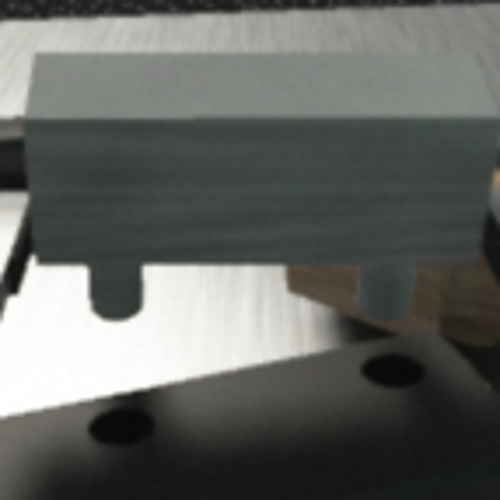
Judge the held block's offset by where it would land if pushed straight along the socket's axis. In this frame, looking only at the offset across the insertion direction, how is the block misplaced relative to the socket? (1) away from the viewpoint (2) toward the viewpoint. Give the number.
1
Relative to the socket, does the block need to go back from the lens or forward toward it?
Forward toward the lens, 15.4 mm.
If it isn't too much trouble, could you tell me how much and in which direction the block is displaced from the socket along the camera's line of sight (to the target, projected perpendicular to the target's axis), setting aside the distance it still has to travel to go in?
15.4 mm away from the camera
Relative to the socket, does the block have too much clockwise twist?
Yes.
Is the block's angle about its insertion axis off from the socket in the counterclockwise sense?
No.
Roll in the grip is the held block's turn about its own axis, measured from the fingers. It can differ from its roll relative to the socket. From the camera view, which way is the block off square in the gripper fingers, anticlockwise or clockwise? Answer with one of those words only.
anticlockwise
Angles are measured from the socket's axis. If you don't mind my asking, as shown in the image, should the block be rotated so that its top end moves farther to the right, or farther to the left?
Its top end should move 4° farther to the left.
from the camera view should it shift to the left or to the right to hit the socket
to the right
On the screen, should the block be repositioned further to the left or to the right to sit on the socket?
It should be repositioned further to the right.
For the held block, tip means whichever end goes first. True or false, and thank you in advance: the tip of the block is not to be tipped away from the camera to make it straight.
True
